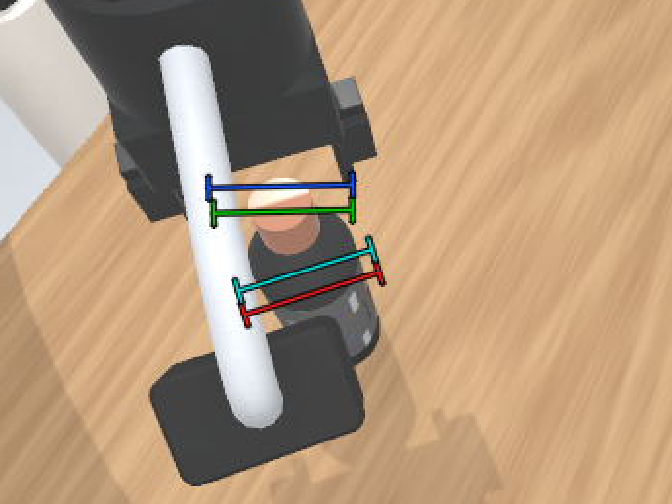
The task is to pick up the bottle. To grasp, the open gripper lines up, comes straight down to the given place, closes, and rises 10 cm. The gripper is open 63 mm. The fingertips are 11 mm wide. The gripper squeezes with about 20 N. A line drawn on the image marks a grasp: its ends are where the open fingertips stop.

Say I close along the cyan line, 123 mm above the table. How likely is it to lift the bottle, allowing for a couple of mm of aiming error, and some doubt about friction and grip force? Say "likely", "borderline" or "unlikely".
unlikely
